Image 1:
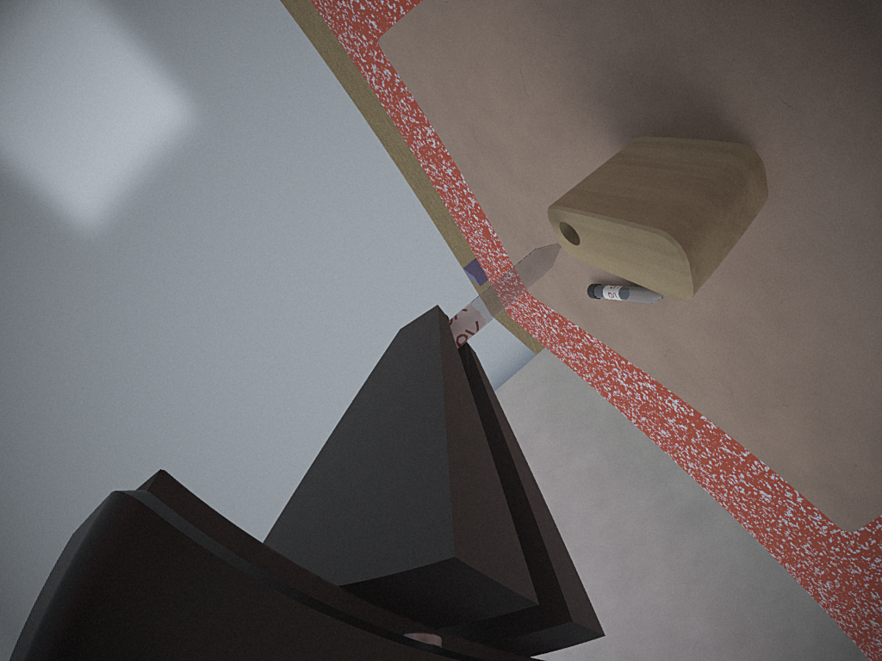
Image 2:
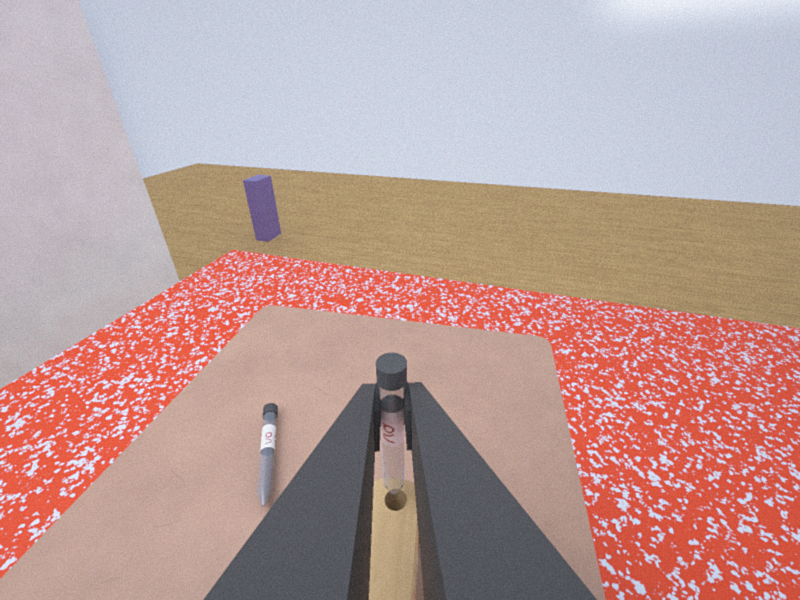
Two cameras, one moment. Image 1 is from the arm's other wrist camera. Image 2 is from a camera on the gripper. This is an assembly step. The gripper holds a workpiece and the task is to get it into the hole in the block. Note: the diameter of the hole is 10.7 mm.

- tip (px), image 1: [558, 245]
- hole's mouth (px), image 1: [569, 233]
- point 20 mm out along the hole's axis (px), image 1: [531, 266]
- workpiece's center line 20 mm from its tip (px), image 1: [519, 279]
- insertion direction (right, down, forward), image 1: [0.77, -0.64, 0.03]
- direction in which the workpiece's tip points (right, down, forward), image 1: [0.77, -0.64, 0.03]
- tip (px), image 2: [394, 492]
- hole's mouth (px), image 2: [395, 499]
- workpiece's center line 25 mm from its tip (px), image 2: [393, 458]
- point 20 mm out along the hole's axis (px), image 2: [395, 474]
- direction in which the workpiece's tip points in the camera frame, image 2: [0.00, 0.85, 0.53]
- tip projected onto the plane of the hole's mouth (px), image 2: [394, 500]
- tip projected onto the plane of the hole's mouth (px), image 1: [570, 235]
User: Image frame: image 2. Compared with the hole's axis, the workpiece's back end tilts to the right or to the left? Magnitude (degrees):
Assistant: 0°
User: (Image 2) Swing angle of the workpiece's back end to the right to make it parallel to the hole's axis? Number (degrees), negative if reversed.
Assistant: 0
